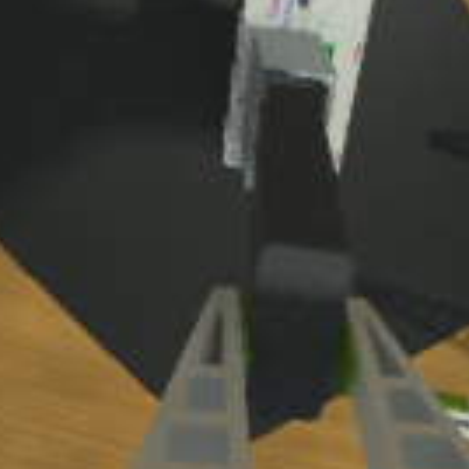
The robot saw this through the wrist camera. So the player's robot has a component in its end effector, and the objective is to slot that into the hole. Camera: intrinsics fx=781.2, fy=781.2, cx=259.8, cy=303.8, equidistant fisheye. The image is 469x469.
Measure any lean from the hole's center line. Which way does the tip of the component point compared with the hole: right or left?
Right
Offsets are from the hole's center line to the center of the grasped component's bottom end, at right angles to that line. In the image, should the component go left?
No
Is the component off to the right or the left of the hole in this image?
The left
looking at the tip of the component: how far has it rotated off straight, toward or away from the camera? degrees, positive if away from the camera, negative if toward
+8°
